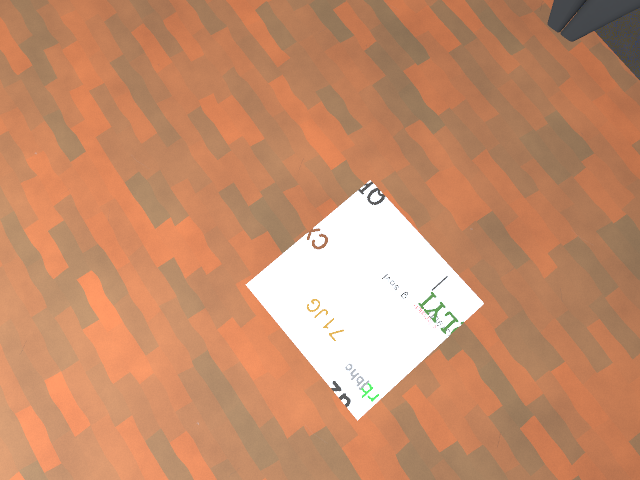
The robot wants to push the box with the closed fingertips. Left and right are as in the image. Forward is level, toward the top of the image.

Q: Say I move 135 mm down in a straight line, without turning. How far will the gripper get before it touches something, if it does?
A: All the way
